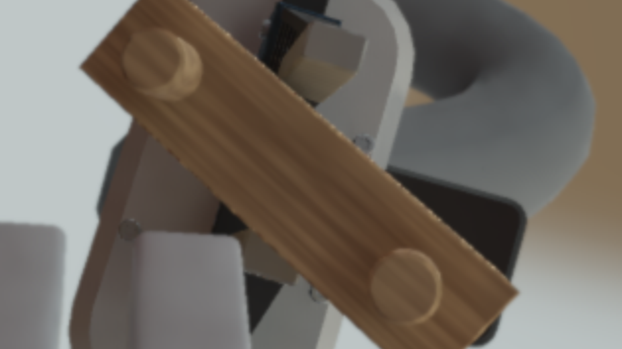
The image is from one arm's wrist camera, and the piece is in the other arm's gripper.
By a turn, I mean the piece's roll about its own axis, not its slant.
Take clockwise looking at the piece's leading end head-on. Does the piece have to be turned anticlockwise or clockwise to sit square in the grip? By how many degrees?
anticlockwise, 26 degrees
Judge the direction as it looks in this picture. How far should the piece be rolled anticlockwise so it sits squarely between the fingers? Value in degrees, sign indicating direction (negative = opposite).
+26
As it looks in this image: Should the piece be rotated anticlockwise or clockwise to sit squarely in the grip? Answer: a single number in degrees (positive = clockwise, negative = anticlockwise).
-26
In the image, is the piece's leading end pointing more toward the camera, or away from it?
toward
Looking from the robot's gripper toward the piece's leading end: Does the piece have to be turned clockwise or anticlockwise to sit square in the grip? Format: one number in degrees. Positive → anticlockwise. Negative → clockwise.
-26
